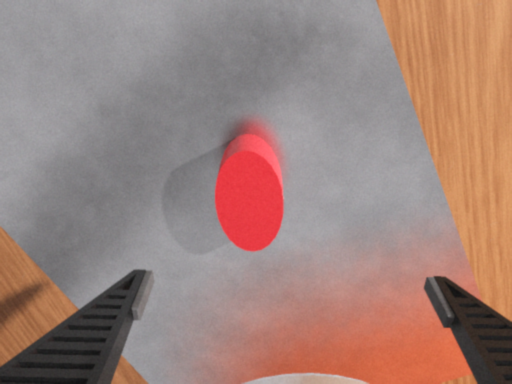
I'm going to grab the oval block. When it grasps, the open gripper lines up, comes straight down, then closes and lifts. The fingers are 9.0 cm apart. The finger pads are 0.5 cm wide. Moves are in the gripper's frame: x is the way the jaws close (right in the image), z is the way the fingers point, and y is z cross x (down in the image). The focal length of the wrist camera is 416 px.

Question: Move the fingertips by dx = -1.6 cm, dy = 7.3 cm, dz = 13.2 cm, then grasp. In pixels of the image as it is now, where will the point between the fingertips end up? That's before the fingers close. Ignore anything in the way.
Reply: [250, 237]

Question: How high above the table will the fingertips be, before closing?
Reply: 1.8 cm

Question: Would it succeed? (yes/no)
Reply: no

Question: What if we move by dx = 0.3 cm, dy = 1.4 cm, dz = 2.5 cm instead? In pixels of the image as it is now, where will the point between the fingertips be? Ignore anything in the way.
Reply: [291, 266]

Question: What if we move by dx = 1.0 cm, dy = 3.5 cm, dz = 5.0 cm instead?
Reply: [300, 268]
